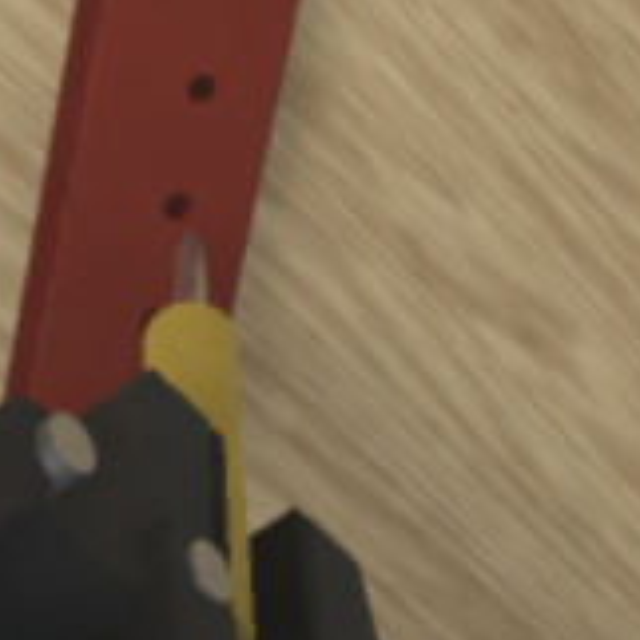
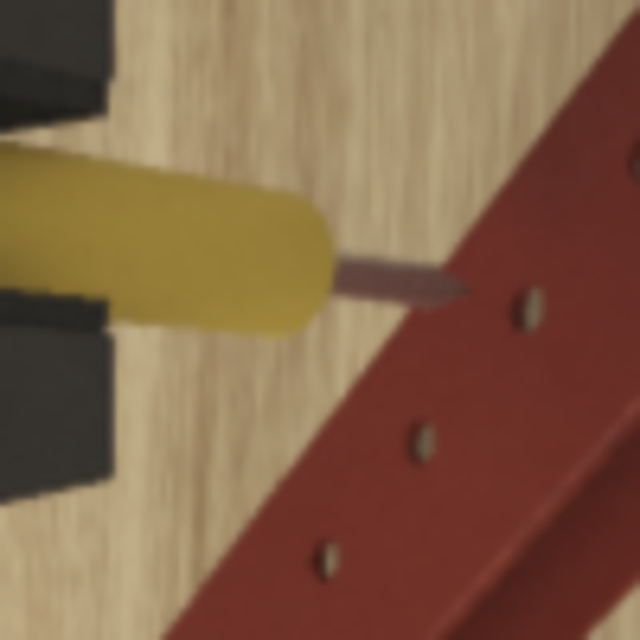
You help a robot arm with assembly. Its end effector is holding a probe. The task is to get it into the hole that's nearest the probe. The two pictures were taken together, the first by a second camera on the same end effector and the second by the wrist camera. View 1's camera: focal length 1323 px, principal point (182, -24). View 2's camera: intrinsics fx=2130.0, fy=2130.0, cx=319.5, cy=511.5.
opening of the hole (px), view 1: (178, 206)
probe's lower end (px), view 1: (189, 231)
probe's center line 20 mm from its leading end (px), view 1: (190, 326)
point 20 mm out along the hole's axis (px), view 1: (224, 273)
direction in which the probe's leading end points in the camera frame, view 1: [0.00, -0.36, 0.93]
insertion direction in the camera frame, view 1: [-0.27, -0.23, 0.93]
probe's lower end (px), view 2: (469, 291)
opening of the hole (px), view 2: (525, 308)
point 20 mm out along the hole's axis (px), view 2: (312, 271)
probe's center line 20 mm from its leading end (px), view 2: (300, 268)
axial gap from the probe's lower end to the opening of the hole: 0.6 cm
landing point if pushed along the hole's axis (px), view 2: (531, 302)
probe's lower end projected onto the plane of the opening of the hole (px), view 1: (176, 212)
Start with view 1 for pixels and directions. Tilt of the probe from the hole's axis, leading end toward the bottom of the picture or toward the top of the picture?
up
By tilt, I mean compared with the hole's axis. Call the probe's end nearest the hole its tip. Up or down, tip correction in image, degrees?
Down 7°
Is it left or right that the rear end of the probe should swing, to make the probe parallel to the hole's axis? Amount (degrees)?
16° right
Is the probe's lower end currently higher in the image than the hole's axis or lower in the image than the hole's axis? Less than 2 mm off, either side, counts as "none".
none
